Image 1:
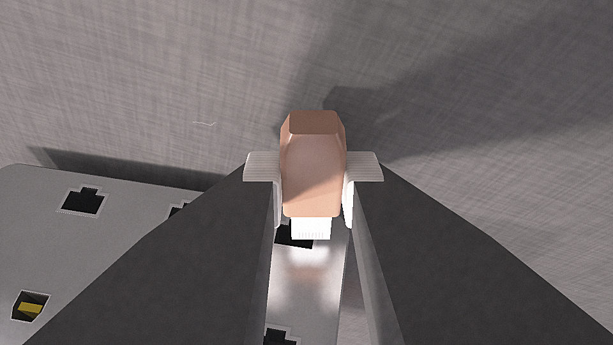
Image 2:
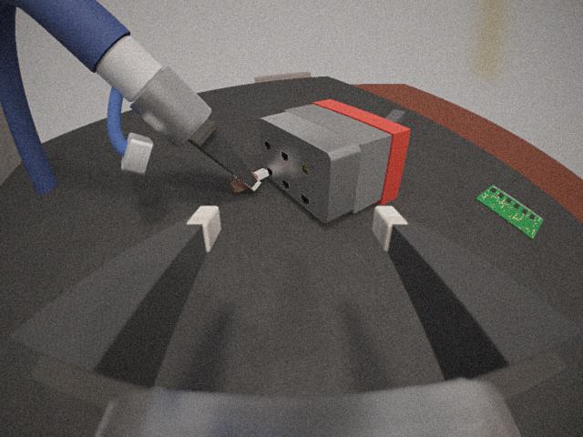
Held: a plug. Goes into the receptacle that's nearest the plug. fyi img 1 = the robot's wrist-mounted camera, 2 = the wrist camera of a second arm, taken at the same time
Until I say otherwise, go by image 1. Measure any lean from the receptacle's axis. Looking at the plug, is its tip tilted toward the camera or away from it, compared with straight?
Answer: toward

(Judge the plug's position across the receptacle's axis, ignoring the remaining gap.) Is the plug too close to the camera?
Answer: No.

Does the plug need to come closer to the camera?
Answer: Yes.

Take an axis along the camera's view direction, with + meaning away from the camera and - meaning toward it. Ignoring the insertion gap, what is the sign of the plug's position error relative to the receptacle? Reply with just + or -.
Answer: +

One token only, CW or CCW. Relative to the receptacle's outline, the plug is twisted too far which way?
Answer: CCW

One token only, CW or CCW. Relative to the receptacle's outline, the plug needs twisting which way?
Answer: CW

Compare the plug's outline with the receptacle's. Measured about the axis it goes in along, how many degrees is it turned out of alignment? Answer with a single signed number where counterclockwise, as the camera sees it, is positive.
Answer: +9.4 degrees

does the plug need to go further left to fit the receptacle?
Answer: yes
